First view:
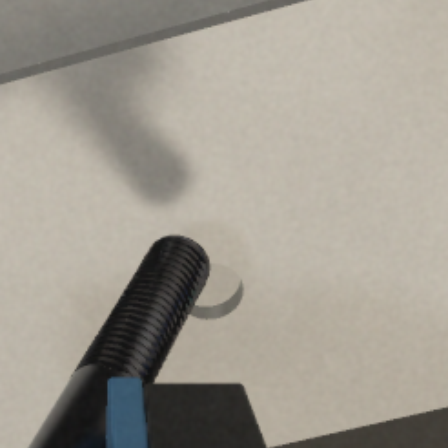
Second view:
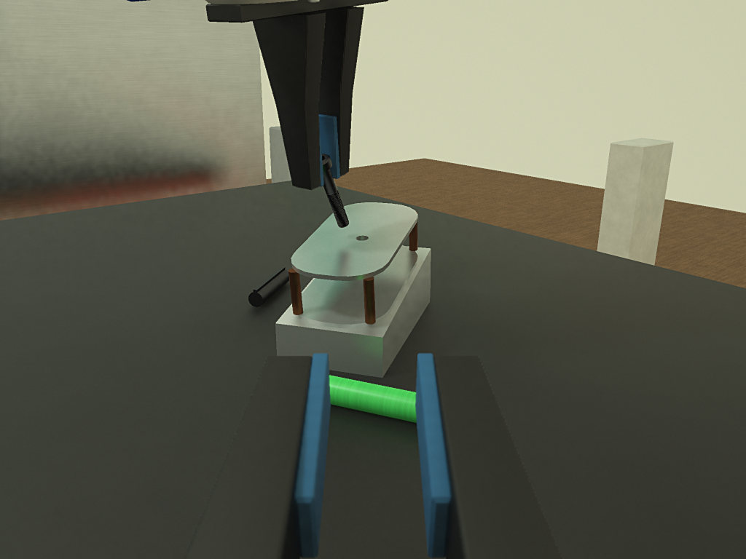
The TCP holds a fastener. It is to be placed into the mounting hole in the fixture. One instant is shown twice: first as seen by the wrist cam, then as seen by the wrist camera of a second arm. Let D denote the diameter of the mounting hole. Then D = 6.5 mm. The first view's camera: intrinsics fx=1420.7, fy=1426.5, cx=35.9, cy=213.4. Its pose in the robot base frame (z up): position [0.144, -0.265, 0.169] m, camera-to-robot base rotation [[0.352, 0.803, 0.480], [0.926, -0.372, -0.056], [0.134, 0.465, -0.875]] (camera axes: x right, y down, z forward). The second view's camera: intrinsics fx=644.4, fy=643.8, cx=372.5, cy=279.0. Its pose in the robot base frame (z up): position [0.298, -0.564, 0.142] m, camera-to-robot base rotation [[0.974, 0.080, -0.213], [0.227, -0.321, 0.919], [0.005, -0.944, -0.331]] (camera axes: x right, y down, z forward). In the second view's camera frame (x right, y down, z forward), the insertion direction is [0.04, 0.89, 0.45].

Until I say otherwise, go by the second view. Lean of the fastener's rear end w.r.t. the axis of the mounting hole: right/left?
left
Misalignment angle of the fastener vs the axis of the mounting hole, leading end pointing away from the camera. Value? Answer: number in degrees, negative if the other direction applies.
17
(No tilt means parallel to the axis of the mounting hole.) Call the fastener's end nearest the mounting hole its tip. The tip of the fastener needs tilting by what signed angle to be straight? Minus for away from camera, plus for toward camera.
+17°
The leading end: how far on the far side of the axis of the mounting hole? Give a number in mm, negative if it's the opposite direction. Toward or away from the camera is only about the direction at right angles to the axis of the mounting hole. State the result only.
2
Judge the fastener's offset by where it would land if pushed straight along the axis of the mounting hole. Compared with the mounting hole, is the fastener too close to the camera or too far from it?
Too far
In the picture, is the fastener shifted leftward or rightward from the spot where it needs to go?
It's shifted leftward.
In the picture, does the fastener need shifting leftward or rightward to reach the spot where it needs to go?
It needs shifting rightward.
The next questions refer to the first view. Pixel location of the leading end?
(179, 262)
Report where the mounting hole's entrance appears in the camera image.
(210, 291)
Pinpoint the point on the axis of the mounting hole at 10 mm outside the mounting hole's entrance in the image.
(221, 352)
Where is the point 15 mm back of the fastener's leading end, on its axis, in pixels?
(127, 353)
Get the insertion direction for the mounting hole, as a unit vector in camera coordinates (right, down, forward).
[0.00, -0.50, 0.86]
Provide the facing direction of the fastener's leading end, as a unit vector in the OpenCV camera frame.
[0.36, -0.46, 0.81]
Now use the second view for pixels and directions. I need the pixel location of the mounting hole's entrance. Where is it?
(362, 238)
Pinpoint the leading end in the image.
(343, 224)
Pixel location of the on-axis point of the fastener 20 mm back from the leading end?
(332, 192)
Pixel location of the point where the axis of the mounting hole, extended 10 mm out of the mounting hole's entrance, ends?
(361, 219)
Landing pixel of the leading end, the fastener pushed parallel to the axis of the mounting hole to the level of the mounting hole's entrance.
(344, 237)
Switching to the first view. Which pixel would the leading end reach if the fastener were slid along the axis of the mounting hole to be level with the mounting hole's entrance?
(172, 219)
